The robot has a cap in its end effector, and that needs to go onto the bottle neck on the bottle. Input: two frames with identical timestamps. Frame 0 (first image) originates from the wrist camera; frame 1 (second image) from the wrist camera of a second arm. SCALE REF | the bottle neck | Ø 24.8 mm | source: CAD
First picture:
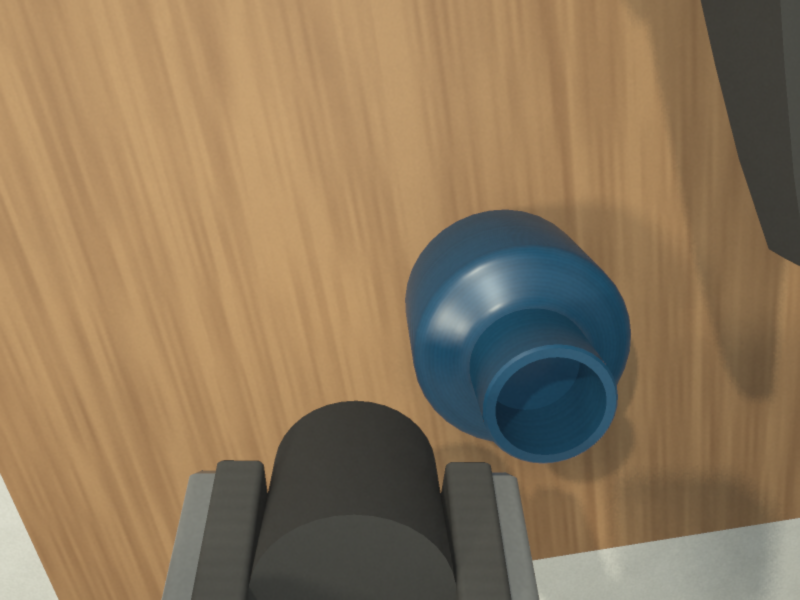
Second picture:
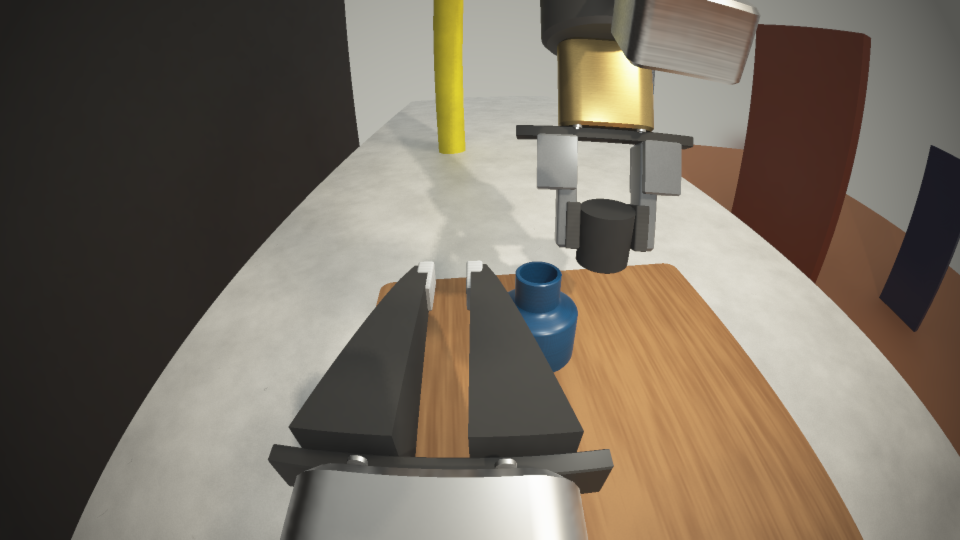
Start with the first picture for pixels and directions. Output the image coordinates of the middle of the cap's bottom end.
(355, 470)
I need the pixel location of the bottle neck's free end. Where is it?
(551, 407)
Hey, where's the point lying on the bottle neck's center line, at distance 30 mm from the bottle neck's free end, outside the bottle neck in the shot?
(604, 514)
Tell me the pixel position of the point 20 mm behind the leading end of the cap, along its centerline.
(353, 546)
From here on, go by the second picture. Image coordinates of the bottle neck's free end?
(538, 272)
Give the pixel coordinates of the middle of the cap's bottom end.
(601, 260)
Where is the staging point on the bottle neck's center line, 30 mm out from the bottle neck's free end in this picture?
(540, 220)
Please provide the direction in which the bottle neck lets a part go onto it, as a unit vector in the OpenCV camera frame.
[0.04, 0.85, 0.52]
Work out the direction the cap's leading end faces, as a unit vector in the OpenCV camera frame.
[0.04, 0.86, 0.52]
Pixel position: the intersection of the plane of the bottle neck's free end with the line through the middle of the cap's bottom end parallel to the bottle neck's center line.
(601, 263)
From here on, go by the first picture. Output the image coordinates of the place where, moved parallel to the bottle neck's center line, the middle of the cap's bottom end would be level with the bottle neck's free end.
(355, 463)
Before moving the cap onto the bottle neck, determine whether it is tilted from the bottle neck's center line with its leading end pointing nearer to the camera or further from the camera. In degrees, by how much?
0 degrees
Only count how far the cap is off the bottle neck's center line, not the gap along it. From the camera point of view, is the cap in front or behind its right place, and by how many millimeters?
Behind, 3 mm
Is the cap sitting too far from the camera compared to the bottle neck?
Yes
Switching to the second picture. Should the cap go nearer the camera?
Yes
